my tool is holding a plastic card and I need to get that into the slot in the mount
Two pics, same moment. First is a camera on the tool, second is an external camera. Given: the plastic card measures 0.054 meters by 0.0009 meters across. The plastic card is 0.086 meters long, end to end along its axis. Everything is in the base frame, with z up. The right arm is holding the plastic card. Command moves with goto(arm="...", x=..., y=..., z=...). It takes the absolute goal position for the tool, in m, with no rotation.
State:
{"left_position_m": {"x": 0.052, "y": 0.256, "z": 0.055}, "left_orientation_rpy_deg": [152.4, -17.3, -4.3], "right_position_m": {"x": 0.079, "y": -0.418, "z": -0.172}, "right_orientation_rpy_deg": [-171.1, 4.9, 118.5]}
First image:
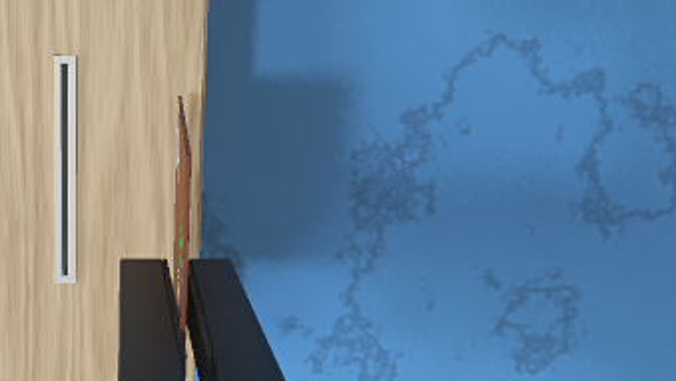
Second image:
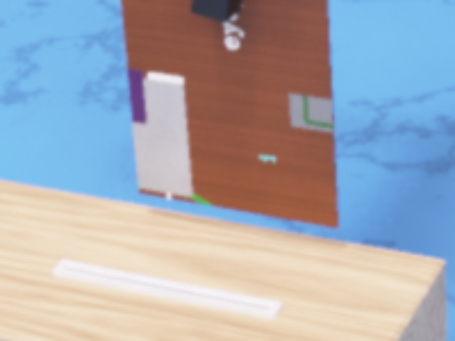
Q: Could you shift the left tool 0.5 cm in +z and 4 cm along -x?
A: goto(arm="left", x=0.012, y=0.256, z=0.060)
